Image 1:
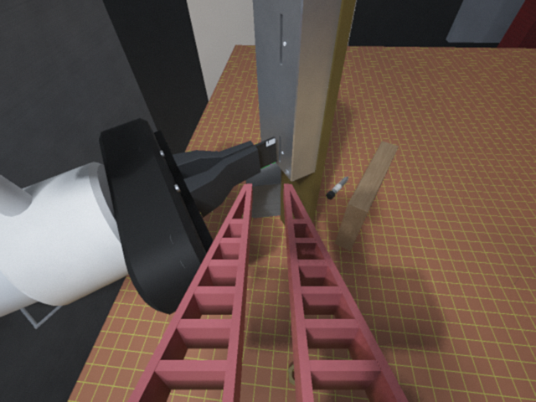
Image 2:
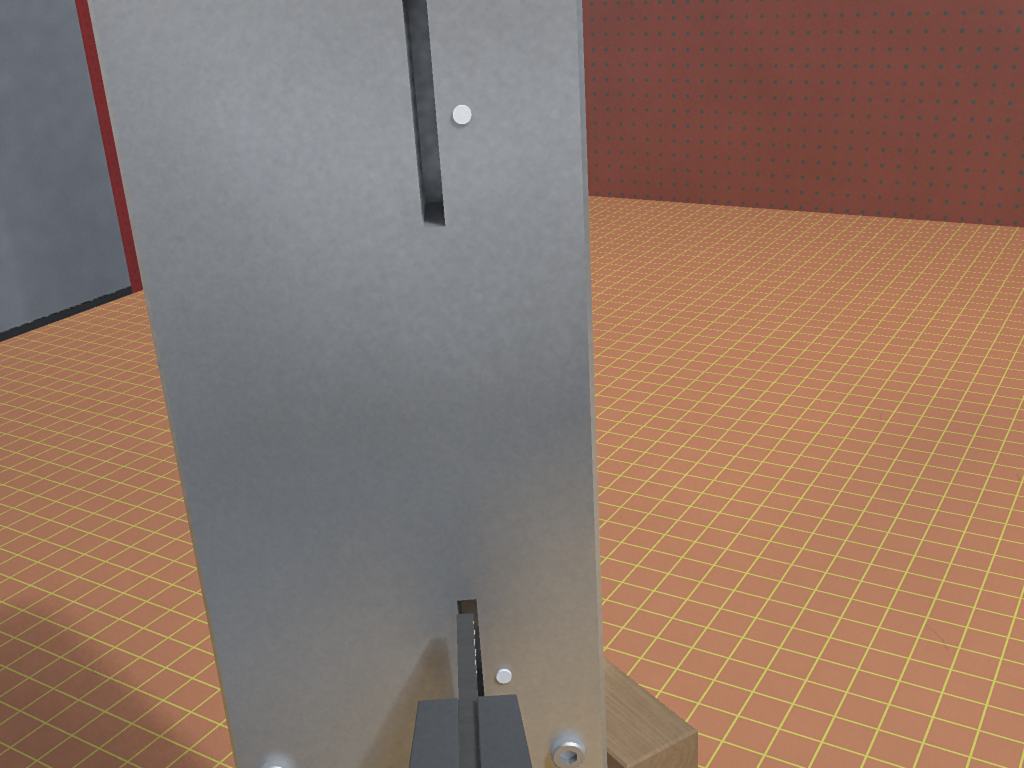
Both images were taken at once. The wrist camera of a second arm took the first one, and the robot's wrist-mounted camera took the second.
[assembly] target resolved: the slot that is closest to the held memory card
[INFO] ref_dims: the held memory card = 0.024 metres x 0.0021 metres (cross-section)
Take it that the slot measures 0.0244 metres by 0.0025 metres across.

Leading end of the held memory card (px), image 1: (275, 149)
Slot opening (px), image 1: (279, 149)
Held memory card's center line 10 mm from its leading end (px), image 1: (264, 154)
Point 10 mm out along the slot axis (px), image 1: (268, 154)
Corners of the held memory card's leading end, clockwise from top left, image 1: (274, 136), (275, 137), (277, 161), (275, 160)
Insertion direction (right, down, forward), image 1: [0.88, -0.38, 0.28]
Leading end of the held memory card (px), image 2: (469, 687)
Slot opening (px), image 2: (473, 677)
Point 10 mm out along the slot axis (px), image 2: (474, 727)
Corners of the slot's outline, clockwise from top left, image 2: (456, 600), (476, 599), (489, 750), (470, 751)
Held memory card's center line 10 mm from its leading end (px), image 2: (471, 742)
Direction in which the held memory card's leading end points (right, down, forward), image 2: [-0.06, -0.44, 0.90]
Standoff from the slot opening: 3.3 mm
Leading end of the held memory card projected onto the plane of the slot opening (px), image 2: (469, 671)
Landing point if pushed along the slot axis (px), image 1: (279, 148)
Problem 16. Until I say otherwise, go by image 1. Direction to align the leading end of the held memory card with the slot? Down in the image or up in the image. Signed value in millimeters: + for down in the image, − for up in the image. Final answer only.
+1.1
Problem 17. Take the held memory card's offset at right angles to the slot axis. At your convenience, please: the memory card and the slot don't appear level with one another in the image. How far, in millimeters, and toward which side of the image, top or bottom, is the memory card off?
Toward the top, 1.1 mm
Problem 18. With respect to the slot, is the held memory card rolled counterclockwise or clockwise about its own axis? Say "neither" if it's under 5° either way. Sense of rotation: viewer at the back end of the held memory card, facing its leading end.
neither
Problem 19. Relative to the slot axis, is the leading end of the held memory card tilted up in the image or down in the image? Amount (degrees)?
3° up
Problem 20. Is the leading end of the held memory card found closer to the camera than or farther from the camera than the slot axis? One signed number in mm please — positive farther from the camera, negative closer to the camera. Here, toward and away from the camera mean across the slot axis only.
-0.4
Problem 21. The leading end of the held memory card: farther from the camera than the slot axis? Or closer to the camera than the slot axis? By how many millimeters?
0.4 mm closer
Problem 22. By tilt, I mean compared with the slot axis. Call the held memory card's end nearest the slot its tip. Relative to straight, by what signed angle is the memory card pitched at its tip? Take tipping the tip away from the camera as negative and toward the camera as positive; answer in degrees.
+2°
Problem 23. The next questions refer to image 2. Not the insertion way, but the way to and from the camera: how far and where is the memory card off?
1.0 mm too close to the camera
